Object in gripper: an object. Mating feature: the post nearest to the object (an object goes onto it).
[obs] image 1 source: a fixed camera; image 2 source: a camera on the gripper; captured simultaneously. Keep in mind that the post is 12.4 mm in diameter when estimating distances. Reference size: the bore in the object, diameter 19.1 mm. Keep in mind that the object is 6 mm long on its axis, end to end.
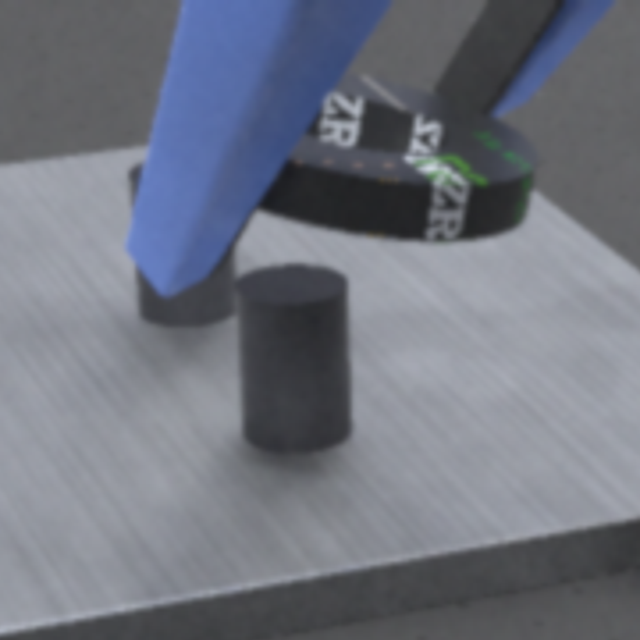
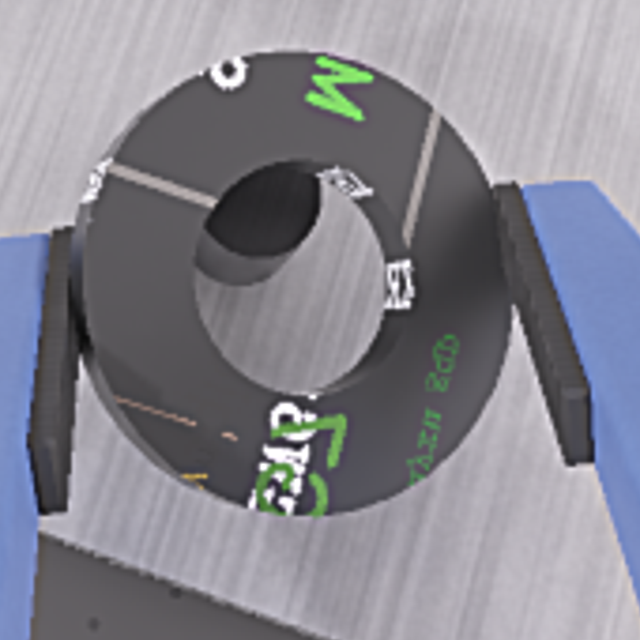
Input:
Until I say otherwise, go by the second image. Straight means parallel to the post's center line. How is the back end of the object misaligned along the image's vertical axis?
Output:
Tilted down

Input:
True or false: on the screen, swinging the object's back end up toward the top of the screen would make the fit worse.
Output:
False

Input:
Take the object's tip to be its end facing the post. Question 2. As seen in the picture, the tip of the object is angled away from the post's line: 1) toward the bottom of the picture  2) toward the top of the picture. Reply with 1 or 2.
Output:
2

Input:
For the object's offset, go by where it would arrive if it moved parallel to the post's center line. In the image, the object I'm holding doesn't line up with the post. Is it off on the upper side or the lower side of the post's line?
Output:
lower

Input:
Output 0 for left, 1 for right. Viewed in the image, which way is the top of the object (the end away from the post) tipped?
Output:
1

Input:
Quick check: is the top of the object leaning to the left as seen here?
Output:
No.

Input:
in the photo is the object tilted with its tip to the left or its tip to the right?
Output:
left
